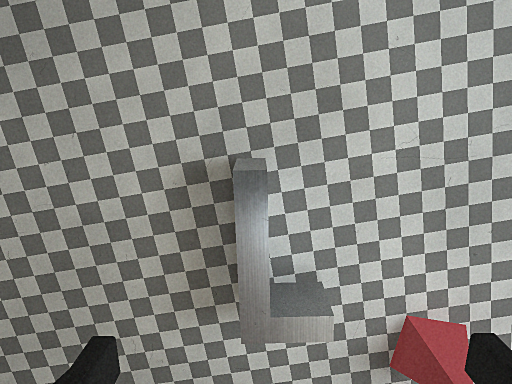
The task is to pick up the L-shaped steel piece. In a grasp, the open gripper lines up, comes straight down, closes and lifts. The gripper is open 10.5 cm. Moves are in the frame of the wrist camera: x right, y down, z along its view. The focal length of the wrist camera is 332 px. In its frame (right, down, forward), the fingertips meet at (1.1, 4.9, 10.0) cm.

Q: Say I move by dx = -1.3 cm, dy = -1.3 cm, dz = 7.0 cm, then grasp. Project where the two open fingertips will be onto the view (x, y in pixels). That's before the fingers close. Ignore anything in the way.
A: (150, 263) and (355, 261)

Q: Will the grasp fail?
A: No.

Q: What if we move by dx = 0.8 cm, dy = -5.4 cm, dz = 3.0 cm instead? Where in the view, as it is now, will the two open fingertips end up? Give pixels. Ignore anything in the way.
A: (170, 179) and (437, 177)

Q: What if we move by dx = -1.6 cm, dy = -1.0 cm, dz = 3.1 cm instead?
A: (111, 290) and (376, 288)

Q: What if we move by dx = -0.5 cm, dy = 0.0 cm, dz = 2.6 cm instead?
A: (133, 320) and (409, 318)

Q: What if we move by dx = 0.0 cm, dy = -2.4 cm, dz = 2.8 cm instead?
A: (148, 257) and (420, 254)

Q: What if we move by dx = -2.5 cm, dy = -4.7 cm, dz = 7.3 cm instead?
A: (129, 196) and (330, 194)
